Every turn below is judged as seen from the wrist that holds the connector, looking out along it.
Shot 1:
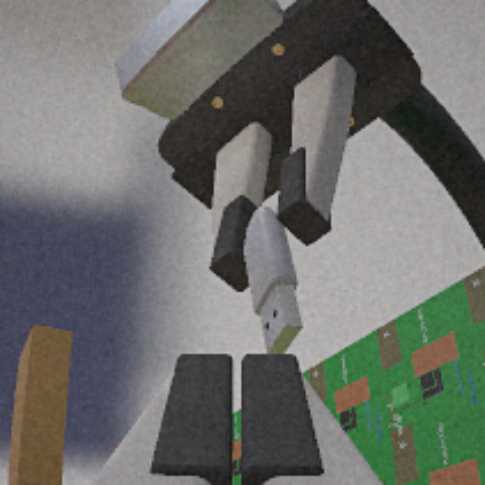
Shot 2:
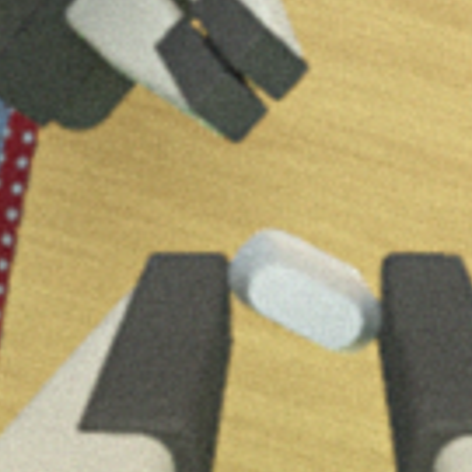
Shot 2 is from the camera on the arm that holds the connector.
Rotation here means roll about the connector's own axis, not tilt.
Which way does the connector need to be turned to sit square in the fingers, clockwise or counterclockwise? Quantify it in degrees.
Counterclockwise, 27°
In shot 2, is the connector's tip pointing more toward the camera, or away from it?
Away
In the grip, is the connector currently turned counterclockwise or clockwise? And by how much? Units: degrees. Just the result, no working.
Clockwise, 27°
